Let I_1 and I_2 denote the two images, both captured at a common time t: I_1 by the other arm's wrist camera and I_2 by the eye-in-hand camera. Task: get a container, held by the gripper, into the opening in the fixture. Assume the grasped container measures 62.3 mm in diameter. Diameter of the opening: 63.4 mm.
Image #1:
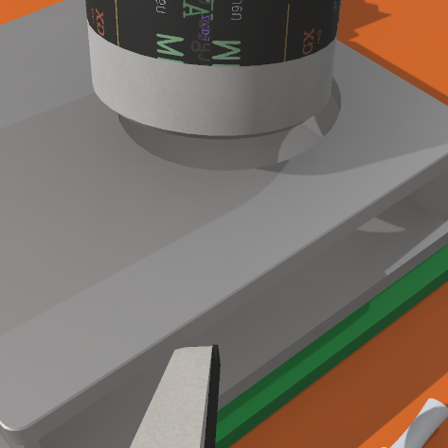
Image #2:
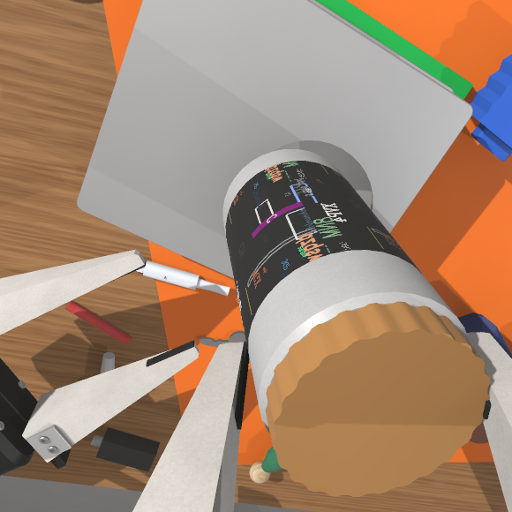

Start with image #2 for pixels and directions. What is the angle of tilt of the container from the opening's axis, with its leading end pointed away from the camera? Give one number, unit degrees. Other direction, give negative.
0

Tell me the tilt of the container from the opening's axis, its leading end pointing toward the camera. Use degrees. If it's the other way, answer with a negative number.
0
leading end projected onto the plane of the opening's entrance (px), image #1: [215, 118]

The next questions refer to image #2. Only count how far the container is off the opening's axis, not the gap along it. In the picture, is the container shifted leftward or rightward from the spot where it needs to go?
It's shifted leftward.

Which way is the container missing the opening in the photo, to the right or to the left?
It's missing it to the left.
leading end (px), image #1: [213, 87]
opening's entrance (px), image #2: [309, 204]

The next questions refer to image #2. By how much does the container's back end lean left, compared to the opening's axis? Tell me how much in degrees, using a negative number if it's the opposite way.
-12

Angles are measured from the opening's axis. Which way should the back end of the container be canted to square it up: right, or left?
It should be canted left.
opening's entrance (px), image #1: [229, 97]
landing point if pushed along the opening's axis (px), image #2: [288, 204]
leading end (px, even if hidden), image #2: [288, 212]
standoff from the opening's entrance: 9.9 mm
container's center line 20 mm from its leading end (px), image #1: [214, 13]
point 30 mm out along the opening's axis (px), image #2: [310, 230]
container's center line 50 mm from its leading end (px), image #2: [310, 261]
